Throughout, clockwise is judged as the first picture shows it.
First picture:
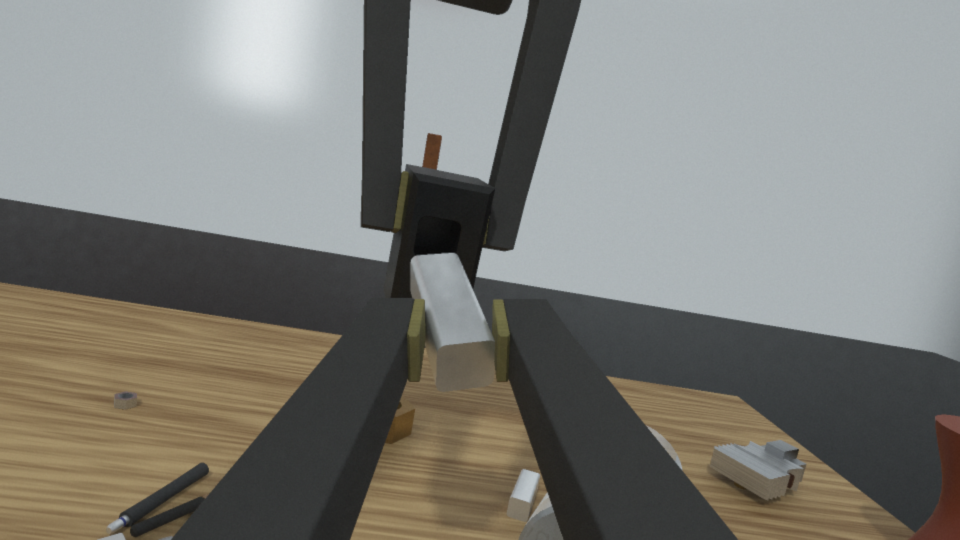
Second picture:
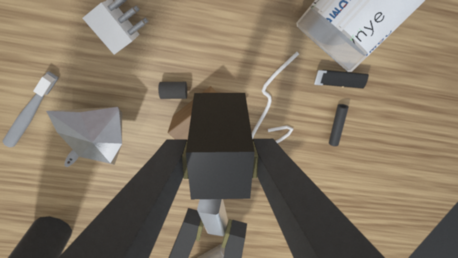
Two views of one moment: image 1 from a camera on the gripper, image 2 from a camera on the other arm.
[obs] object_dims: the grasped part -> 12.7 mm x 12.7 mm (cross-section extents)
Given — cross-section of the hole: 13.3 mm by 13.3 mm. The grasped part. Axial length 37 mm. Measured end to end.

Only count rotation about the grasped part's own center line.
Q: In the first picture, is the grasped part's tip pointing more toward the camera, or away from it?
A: Away

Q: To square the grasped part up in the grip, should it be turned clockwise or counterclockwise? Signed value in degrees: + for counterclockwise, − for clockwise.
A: 2

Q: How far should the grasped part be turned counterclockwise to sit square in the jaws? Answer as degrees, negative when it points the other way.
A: 2
